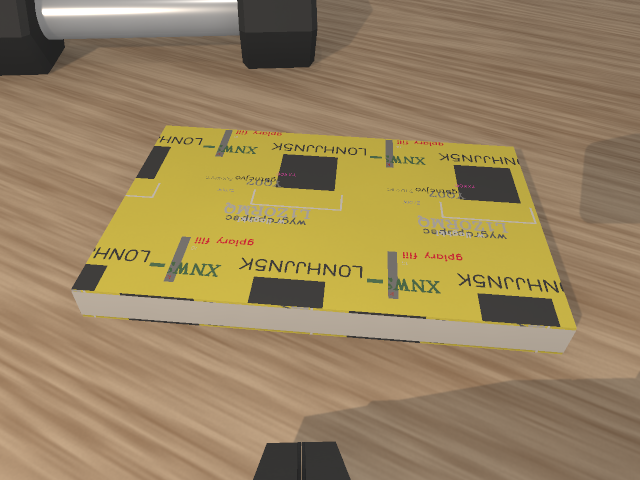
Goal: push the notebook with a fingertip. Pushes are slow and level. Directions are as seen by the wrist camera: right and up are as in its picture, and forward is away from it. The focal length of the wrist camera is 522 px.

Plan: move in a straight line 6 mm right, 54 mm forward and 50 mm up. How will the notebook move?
It slides along with almost no turn.

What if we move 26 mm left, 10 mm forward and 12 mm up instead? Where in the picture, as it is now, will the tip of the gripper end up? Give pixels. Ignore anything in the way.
(199, 396)

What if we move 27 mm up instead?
(301, 345)
